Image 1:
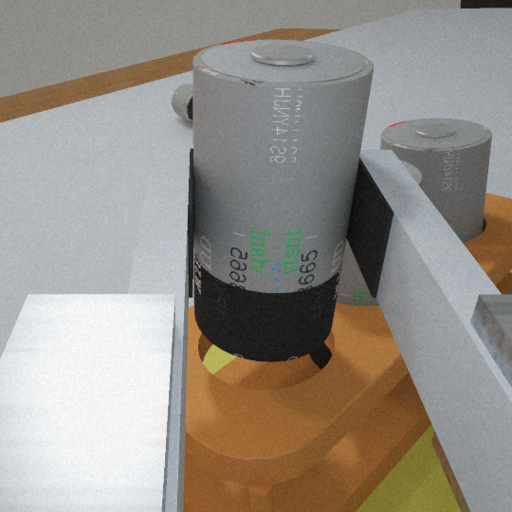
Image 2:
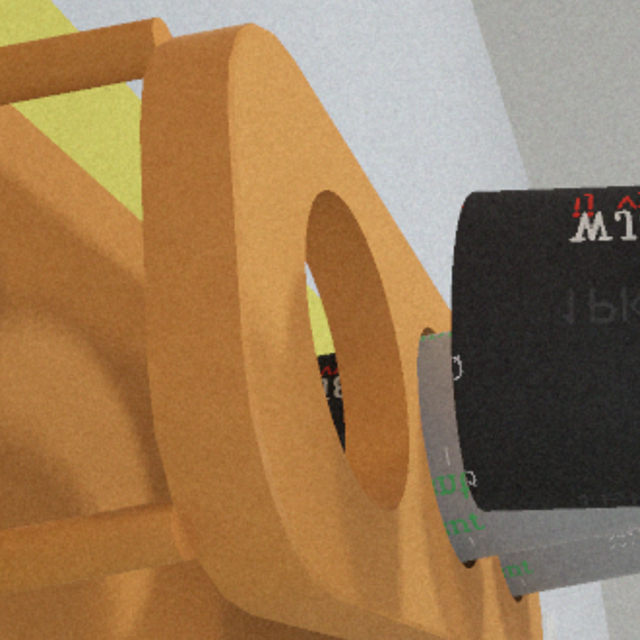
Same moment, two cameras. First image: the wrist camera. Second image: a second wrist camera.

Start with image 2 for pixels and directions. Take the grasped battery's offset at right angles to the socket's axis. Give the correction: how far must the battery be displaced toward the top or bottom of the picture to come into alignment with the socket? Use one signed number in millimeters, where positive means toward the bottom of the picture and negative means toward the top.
-2.3 mm

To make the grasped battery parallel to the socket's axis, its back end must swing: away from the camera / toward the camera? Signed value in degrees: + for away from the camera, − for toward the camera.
1

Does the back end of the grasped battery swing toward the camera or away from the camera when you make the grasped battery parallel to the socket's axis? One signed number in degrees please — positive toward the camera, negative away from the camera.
-1

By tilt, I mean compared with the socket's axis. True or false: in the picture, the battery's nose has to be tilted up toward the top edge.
False

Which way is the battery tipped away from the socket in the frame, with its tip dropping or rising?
rising

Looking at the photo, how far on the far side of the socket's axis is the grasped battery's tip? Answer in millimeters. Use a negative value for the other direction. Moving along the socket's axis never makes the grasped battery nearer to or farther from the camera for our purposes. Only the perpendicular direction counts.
-5.1

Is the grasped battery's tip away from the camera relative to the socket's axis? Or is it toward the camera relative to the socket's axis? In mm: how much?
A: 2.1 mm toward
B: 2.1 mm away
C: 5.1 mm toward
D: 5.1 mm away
C

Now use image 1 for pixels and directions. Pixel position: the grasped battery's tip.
(262, 312)

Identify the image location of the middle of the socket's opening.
(265, 340)

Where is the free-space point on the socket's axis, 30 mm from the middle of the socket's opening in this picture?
(255, 239)

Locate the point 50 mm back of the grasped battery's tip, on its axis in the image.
(277, 115)

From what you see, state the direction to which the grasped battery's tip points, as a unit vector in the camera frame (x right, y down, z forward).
[0.00, 0.87, 0.50]

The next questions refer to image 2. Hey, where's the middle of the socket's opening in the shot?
(363, 351)

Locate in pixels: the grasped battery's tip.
(478, 352)

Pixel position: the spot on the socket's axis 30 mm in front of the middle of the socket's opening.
(634, 300)

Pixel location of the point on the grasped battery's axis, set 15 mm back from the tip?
(622, 347)

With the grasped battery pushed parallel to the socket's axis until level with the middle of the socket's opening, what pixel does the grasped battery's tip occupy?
(355, 375)

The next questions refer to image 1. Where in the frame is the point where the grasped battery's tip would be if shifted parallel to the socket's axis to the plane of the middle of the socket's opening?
(266, 355)

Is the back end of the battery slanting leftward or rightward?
It slants rightward.

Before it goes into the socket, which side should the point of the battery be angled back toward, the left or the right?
It should be angled back toward the right.
